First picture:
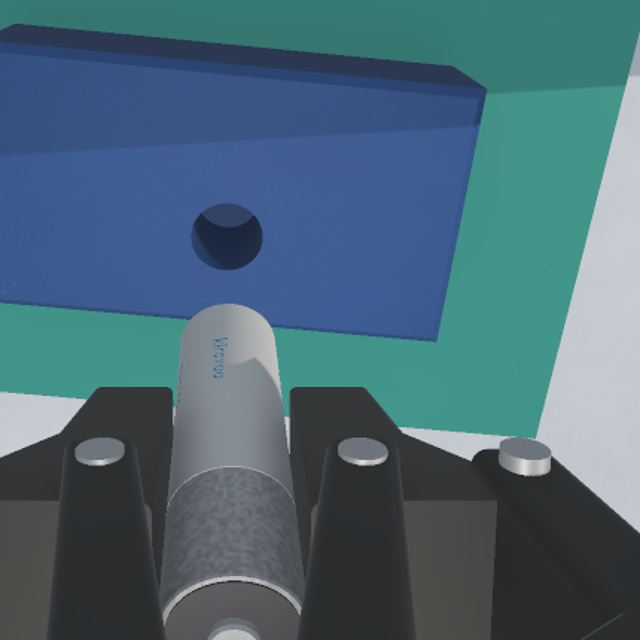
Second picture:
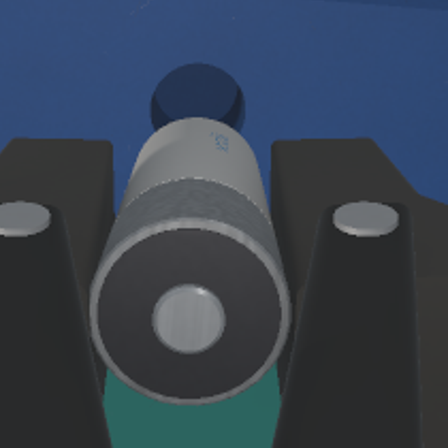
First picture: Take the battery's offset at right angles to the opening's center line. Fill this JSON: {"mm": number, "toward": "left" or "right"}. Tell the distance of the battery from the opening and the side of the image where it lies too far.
{"mm": 1, "toward": "right"}
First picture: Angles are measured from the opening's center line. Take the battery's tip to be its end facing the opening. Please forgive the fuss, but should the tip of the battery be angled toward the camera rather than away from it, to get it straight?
No
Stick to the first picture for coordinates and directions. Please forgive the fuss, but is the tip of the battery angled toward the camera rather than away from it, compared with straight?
Yes
